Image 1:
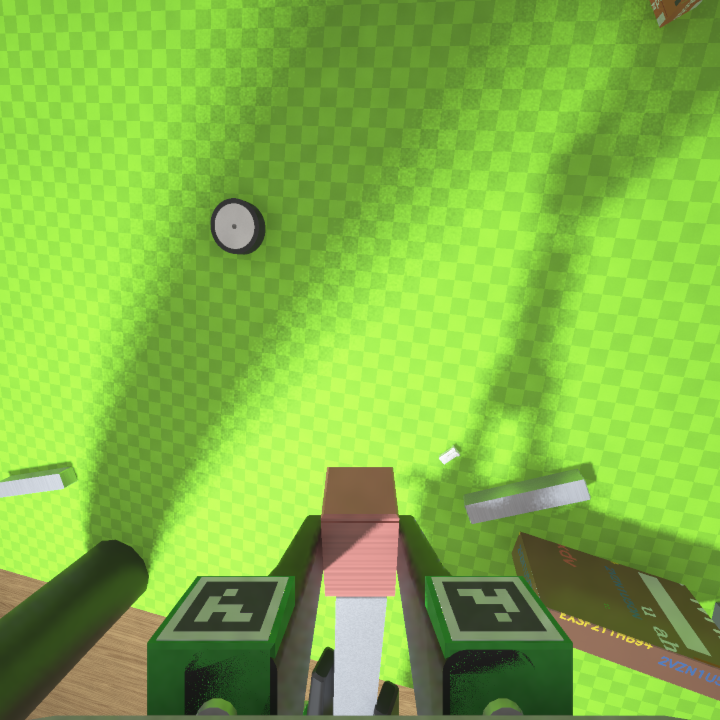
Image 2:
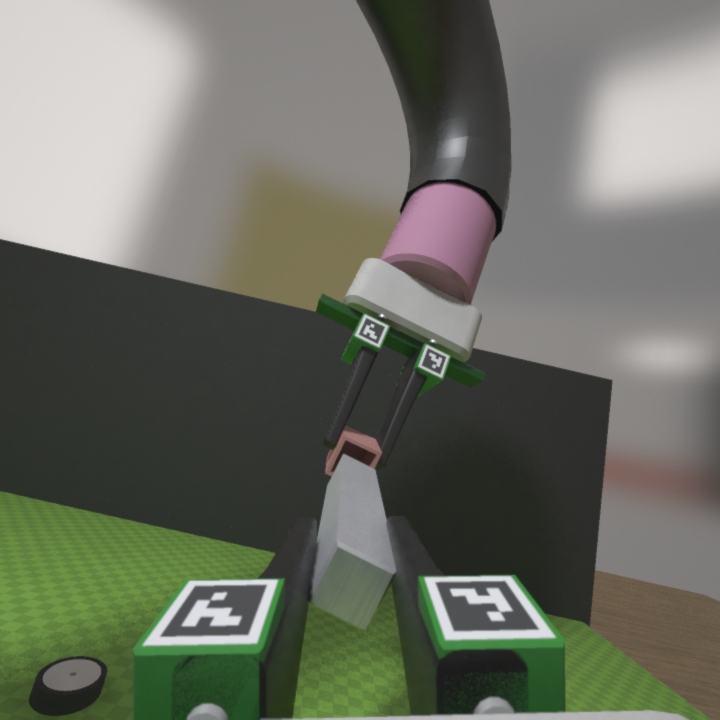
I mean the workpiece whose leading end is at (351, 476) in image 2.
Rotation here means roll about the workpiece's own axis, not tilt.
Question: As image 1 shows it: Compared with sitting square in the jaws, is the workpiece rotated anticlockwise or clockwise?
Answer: anticlockwise

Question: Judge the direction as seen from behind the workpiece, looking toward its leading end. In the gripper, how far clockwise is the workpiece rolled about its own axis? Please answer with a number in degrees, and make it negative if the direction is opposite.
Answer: 27
